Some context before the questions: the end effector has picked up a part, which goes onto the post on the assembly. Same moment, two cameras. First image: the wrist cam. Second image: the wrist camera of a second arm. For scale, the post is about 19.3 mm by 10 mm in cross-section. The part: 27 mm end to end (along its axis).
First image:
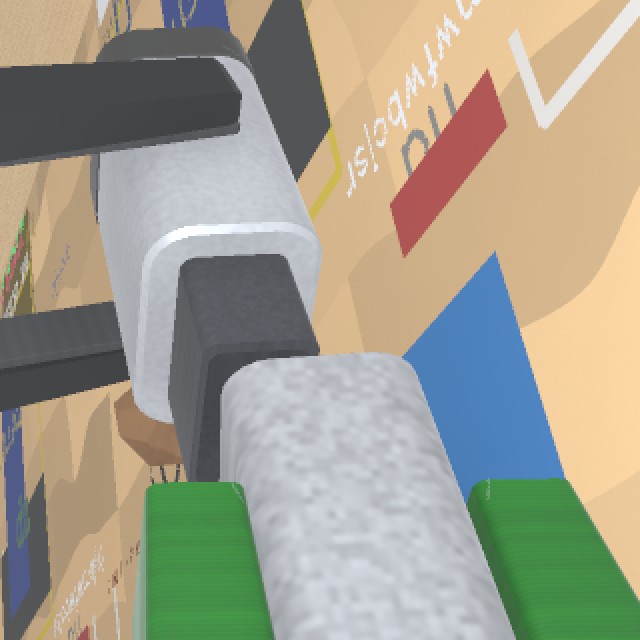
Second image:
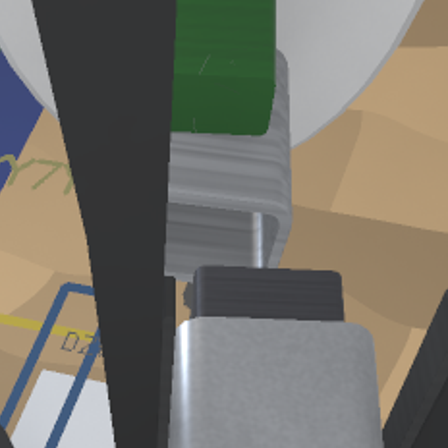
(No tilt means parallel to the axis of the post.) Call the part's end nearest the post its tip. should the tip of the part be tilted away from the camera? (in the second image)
no
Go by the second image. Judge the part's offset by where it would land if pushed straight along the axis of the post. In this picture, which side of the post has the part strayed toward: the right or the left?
It has strayed toward the left.
